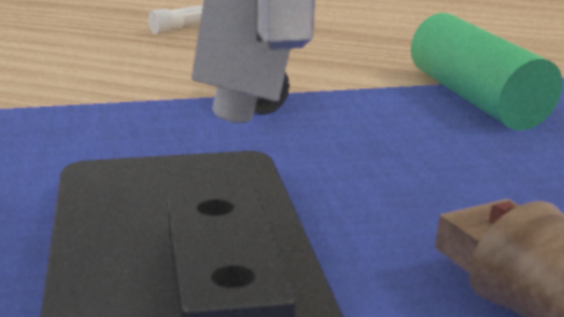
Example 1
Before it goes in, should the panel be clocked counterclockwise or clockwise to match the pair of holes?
counterclockwise
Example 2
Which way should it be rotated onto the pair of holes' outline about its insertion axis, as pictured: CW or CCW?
CCW
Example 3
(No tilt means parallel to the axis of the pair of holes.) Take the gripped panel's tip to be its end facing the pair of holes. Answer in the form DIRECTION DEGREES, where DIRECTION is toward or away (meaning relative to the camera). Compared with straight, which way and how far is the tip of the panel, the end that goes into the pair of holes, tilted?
away 2
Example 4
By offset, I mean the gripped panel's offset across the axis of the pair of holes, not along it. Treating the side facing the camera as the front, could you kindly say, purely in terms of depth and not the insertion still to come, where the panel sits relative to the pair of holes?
Behind it
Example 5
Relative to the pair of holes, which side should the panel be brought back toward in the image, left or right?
Left
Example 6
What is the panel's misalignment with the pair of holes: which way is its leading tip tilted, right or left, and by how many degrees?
Left, 12 degrees
